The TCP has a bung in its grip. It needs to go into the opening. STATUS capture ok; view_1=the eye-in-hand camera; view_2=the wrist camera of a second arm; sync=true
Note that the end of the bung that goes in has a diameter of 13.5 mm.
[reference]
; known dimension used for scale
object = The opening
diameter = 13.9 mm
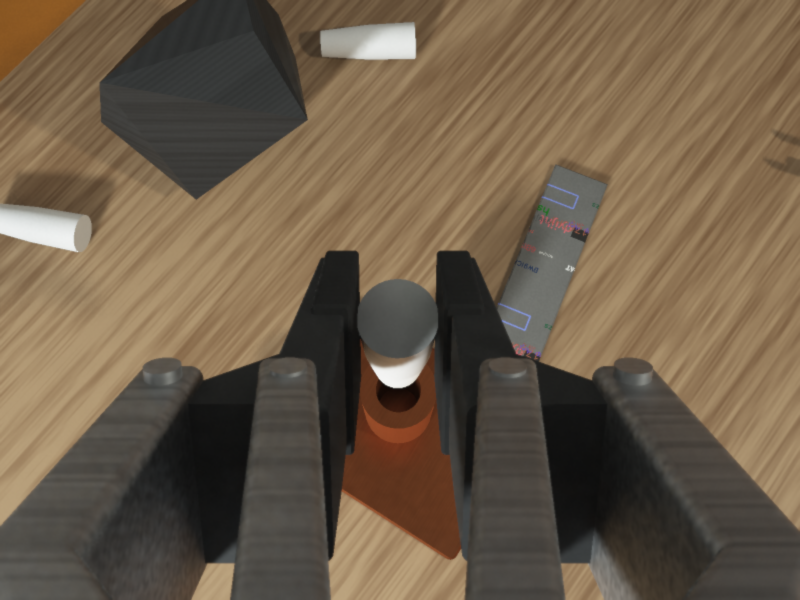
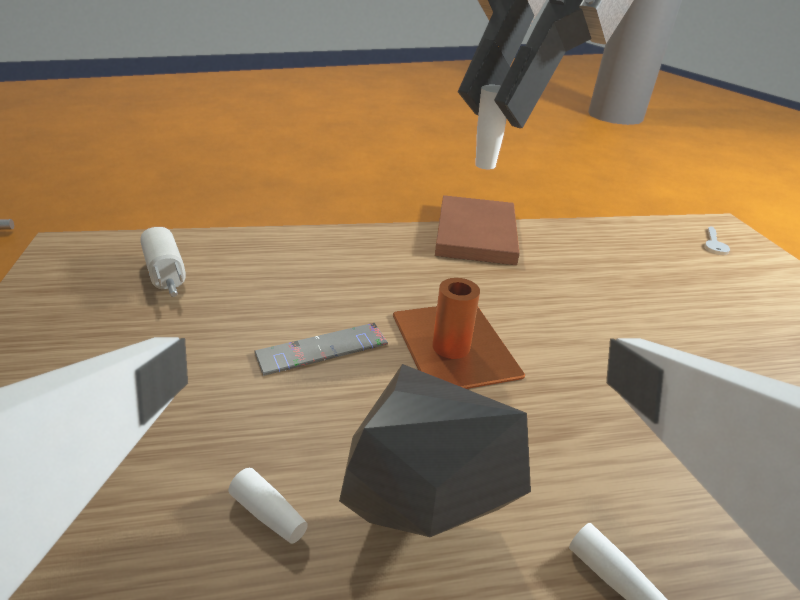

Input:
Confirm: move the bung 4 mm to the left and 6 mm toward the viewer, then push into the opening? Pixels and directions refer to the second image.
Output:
Yes. It's already straight, so go ahead.
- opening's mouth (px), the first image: (398, 389)
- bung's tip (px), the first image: (397, 364)
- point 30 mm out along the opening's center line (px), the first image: (398, 371)
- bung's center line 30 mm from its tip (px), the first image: (397, 329)
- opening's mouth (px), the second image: (459, 288)
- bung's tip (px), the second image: (485, 165)
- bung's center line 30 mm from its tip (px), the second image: (494, 105)
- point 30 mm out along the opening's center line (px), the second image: (466, 243)
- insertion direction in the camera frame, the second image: [-0.06, 0.82, 0.57]
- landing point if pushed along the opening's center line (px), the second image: (466, 284)
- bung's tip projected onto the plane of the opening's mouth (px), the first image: (397, 411)
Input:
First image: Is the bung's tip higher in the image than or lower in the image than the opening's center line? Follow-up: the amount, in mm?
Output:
lower, 7 mm
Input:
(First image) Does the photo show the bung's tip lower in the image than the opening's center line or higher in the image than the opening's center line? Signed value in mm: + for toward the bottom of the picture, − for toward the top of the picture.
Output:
7
